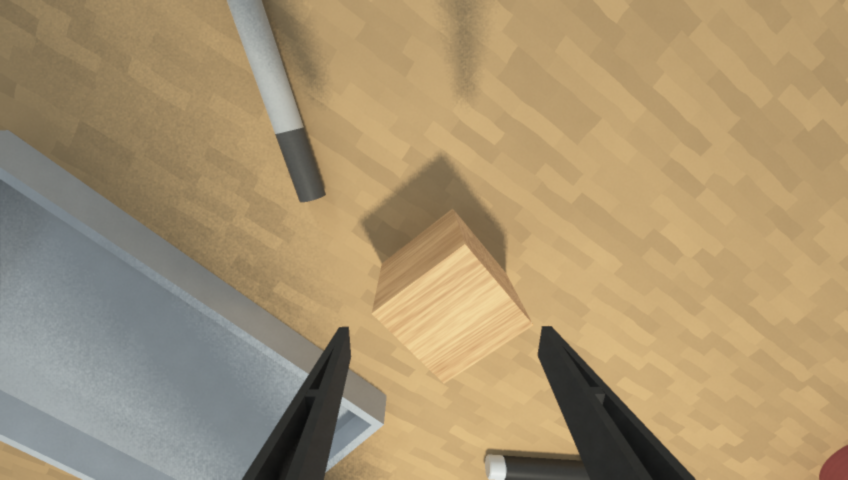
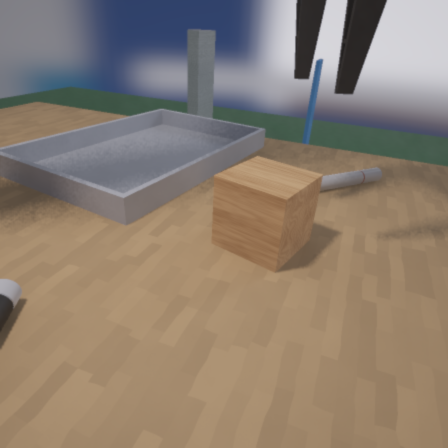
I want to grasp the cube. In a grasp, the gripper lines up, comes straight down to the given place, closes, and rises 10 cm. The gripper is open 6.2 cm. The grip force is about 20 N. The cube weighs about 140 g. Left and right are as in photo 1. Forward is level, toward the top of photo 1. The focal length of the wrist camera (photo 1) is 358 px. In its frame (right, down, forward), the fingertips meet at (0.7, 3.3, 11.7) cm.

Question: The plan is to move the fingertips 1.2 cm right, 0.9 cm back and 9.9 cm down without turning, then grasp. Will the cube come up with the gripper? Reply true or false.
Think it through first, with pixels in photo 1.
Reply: Open fingertips: (399, 248) and (503, 248)
Their height above the table: 2.5 cm
Way in: clear.
The fingers overlap it by 3.5 cm from their tips.
They meet a corner or a slope.
That's too steep for friction to hold.
Answer: false
